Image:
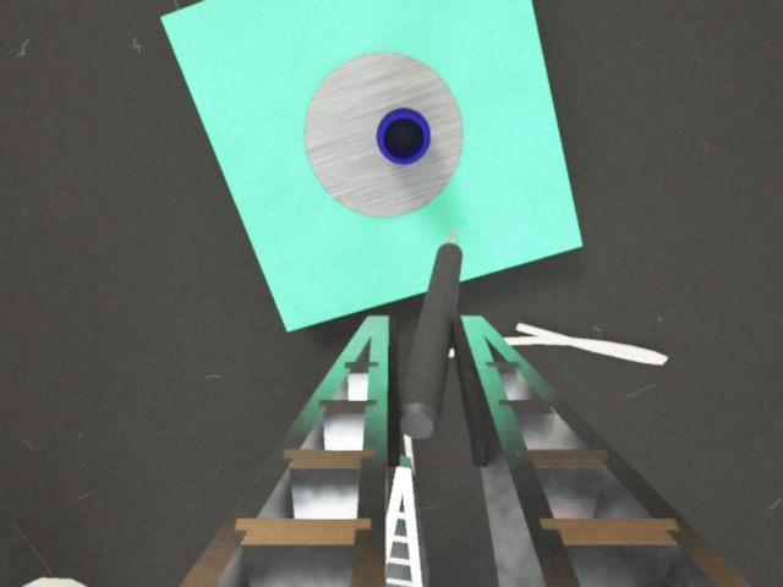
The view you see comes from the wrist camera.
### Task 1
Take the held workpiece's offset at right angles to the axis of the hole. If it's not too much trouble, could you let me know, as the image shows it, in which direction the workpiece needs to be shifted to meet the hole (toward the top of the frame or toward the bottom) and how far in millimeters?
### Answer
Toward the top of the frame, 25.4 mm
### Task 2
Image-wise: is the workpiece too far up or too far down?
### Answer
Too far down
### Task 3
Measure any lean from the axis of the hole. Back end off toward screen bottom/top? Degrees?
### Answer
Toward screen bottom, 8.8°
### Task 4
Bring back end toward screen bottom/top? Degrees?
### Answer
Toward screen top, 8.8°
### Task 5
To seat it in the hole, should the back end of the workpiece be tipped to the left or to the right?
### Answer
right
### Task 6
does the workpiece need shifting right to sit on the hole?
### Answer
no
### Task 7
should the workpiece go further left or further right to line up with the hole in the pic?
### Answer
further left
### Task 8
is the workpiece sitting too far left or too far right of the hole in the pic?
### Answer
too far right
